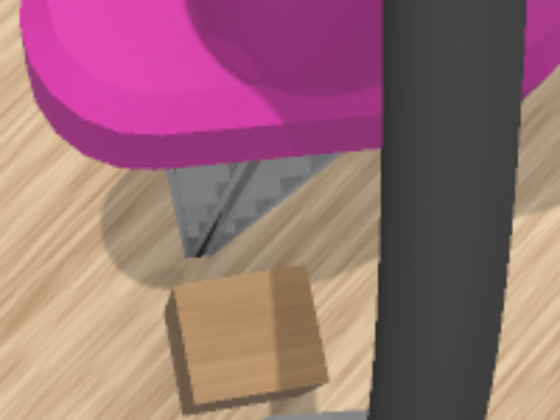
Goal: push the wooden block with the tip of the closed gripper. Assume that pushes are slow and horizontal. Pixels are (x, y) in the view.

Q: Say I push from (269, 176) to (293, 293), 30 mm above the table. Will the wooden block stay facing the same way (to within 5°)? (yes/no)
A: no
